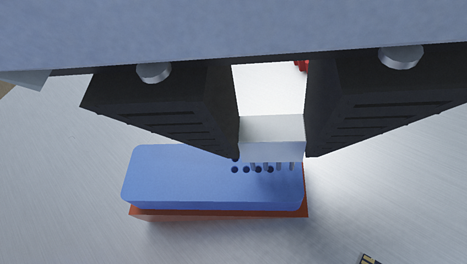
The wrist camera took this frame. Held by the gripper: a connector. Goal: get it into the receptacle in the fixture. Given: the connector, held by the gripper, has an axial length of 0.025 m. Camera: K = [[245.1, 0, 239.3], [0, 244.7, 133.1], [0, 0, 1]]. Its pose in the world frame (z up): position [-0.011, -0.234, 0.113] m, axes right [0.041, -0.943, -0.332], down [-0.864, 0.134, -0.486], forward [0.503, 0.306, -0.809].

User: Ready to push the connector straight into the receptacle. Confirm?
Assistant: No. Swing the connector's back end 3° closer to the camera, pivoting on its leading end. Shift the connector 8 mm left and 2 mm farther from the camera. Then push it straight in.
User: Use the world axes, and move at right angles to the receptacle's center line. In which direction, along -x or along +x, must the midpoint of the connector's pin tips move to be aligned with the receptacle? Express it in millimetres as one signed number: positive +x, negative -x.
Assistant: 2
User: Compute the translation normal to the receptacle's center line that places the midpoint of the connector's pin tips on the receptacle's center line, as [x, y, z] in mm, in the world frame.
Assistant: [1.5, 8.3, 1.8]
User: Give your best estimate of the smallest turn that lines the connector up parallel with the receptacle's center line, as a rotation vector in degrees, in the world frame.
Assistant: [0, -3, -1]
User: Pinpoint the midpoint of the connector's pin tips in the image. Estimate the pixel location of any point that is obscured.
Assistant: (272, 163)
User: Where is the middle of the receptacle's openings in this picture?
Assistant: (252, 163)
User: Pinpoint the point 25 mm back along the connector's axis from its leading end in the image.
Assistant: (271, 128)
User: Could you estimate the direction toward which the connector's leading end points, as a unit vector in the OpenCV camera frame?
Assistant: [0.12, 0.55, 0.83]
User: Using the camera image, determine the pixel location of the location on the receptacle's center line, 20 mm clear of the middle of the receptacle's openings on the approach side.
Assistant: (248, 141)
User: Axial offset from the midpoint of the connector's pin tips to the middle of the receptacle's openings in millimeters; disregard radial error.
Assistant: 4 mm
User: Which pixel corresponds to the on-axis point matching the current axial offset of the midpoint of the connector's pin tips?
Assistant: (251, 159)
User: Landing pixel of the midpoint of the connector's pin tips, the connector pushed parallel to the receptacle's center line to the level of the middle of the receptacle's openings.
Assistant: (272, 167)
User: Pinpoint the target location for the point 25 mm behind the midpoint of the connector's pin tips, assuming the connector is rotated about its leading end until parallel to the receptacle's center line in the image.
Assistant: (271, 131)
